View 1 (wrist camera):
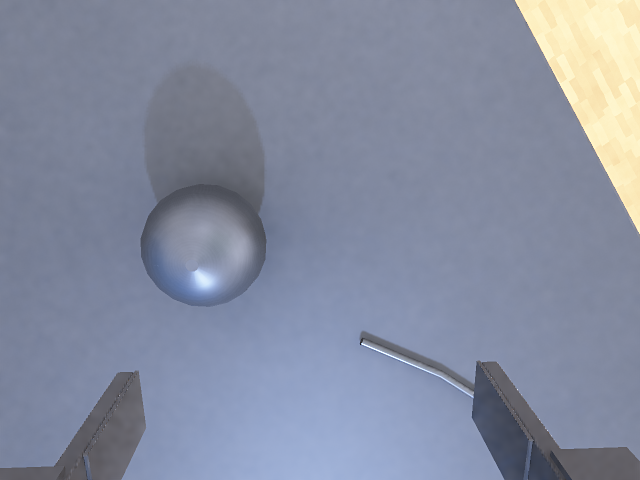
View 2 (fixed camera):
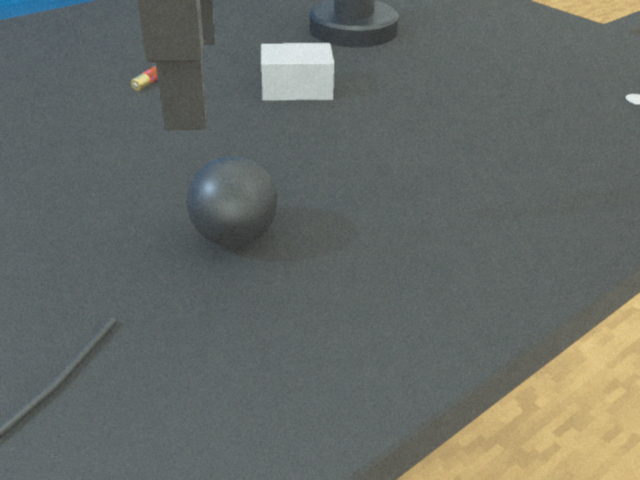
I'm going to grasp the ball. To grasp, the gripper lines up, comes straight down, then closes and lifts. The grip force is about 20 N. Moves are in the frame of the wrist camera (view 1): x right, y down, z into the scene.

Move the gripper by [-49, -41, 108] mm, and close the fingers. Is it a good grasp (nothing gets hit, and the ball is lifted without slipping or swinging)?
Yes.

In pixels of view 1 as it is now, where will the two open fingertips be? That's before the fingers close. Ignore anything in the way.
[122, 239] and [301, 235]

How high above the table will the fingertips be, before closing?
7 mm
